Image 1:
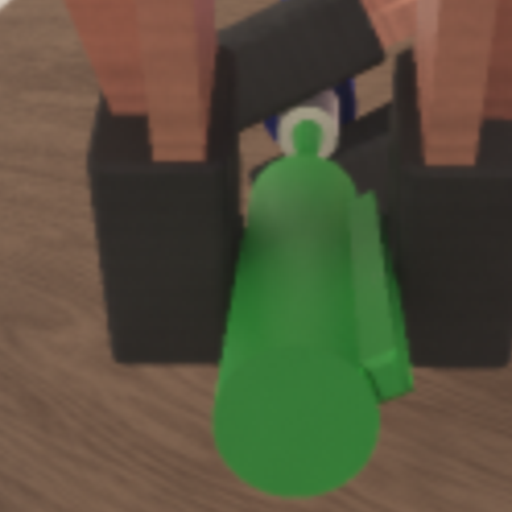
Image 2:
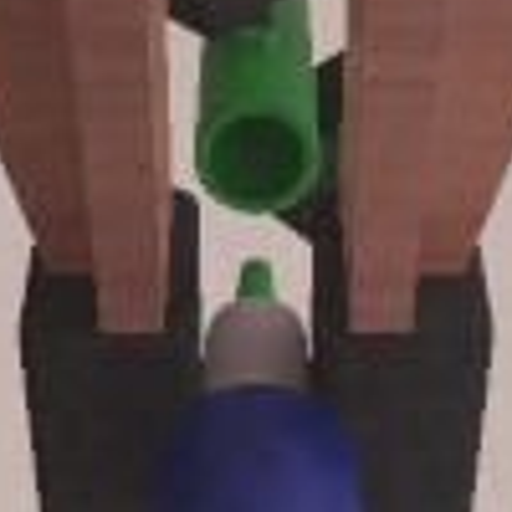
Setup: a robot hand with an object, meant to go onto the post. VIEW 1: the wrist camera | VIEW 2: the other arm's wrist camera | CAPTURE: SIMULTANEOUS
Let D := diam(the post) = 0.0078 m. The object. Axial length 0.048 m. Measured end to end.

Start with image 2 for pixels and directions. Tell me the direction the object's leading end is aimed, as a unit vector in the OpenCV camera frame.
[0.00, 0.57, -0.82]
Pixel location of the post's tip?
(256, 271)
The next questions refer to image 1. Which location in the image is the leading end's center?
(303, 206)
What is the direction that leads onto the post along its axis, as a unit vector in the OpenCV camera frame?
[-0.01, -0.30, 0.95]
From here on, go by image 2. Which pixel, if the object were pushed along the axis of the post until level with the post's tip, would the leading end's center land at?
(256, 272)
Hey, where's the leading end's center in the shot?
(256, 159)
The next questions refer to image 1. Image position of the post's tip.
(306, 156)
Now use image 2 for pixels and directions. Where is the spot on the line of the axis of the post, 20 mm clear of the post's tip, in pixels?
(256, 153)
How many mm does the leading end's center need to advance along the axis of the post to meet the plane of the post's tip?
19.1 mm
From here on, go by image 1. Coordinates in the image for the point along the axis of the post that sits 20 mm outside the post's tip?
(305, 208)
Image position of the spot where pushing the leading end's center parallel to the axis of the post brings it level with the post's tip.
(305, 156)
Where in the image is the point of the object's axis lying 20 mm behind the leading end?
(301, 275)
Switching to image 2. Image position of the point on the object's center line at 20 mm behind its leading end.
(256, 65)
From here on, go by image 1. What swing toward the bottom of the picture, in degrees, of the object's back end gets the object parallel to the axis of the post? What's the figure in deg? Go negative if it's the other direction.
0
